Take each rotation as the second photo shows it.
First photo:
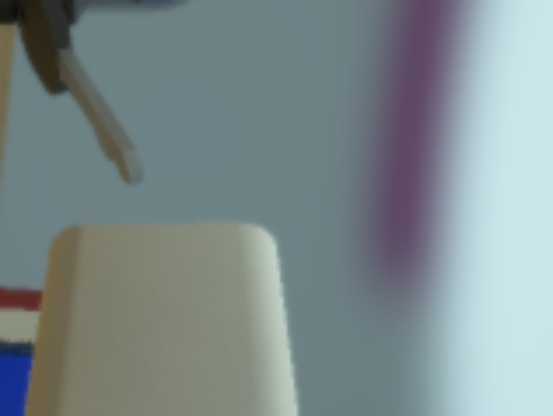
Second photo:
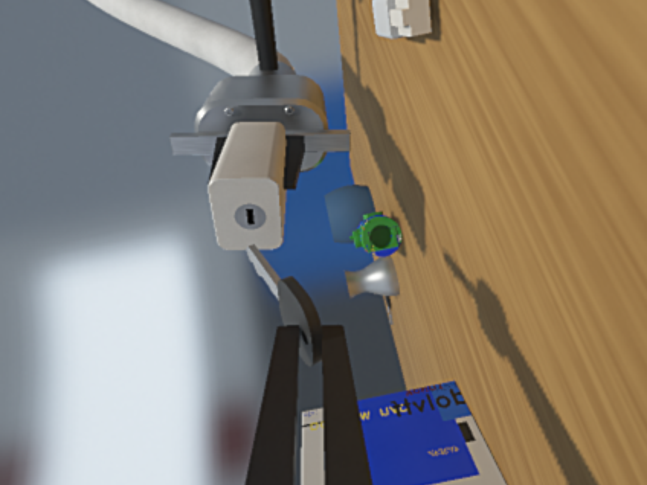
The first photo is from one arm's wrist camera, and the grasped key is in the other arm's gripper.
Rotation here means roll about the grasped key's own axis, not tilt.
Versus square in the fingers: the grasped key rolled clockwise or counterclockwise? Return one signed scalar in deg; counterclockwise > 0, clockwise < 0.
3
